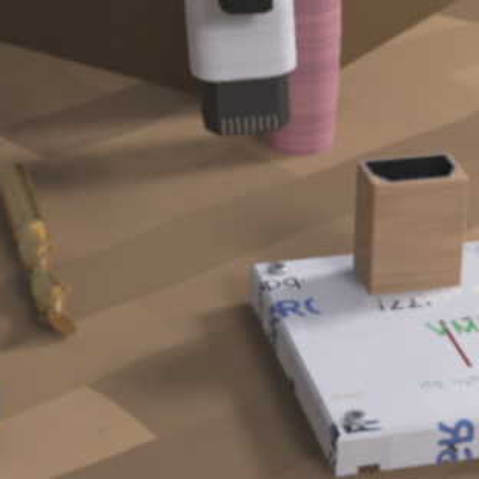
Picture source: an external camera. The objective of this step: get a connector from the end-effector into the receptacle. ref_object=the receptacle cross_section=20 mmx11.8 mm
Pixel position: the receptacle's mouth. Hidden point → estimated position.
(412, 168)
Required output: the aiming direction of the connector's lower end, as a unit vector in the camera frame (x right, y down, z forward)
[0.03, 0.89, 0.46]
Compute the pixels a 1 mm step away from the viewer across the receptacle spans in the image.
1.8
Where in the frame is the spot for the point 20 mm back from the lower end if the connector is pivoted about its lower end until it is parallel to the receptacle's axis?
(247, 40)
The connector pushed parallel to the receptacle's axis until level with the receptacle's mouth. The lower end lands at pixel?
(246, 180)
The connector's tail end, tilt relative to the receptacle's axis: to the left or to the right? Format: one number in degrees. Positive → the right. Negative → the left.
-4.0
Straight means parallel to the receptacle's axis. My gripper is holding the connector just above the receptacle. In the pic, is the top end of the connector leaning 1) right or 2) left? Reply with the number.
2
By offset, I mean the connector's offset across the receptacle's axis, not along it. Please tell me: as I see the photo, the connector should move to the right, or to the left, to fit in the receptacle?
To the right
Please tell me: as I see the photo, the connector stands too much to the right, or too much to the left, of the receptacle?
Too much to the left
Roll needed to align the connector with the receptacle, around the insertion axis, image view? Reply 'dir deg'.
ccw 6.0
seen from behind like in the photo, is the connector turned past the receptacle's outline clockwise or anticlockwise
clockwise
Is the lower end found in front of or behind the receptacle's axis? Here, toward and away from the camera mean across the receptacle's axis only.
in front
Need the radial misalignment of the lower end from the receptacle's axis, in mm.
39.2 mm
